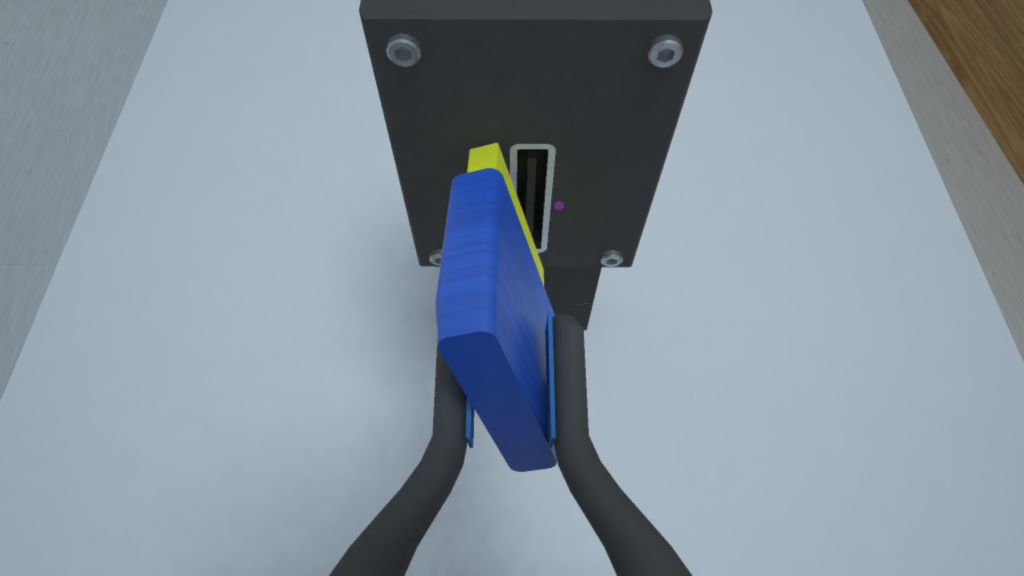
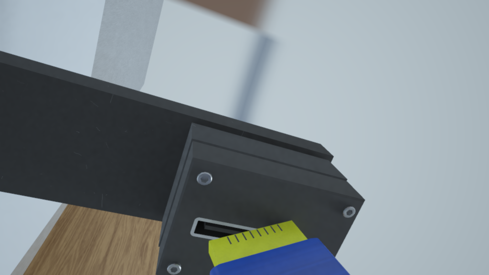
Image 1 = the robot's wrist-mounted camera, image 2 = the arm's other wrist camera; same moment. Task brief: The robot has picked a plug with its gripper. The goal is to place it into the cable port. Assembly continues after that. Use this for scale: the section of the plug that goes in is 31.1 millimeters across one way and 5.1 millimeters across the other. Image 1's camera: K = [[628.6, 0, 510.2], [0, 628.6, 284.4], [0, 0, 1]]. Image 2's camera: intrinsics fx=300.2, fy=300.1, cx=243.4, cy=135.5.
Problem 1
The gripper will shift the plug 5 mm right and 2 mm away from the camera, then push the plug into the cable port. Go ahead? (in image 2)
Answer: No. That move goes the wrong way. Tilt the plug's back end 13° left and 7° toward the camera, pivoting on its leading end. Twist it 17° clockwise, as seen from its back end. Shift the plug 5 mm left and 2 mm away from the camera. Then push it straight in.

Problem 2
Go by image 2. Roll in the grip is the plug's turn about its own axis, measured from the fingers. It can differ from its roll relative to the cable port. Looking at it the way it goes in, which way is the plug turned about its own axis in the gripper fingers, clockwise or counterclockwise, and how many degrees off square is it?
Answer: 17° counterclockwise

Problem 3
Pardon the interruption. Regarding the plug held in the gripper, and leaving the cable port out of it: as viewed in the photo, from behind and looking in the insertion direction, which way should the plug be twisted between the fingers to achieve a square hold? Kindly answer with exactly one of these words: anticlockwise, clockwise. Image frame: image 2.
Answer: clockwise

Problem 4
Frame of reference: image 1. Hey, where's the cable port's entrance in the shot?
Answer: (530, 204)

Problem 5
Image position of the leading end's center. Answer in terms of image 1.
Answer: (509, 214)

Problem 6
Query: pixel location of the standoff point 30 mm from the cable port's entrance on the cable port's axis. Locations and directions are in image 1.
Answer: (532, 345)

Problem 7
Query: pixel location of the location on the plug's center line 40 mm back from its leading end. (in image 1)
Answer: (504, 391)

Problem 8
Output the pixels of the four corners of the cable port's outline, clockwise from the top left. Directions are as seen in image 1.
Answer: (517, 148), (548, 148), (541, 249), (515, 249)

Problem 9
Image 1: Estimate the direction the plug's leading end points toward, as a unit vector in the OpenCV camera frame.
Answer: [0.02, -0.71, 0.70]

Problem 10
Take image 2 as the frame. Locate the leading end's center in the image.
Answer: (252, 235)

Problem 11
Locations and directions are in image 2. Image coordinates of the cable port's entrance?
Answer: (238, 234)

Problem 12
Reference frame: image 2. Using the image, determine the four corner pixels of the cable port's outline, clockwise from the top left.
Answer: (198, 220), (280, 236), (275, 248), (193, 233)

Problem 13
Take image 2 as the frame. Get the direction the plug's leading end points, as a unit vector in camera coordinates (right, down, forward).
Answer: [-0.39, -0.39, 0.83]

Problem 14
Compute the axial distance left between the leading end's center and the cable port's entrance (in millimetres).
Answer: 4 mm

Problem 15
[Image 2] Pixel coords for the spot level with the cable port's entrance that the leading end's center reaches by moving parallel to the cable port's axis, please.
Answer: (249, 227)

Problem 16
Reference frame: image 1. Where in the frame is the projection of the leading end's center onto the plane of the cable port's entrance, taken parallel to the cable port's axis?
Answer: (509, 195)
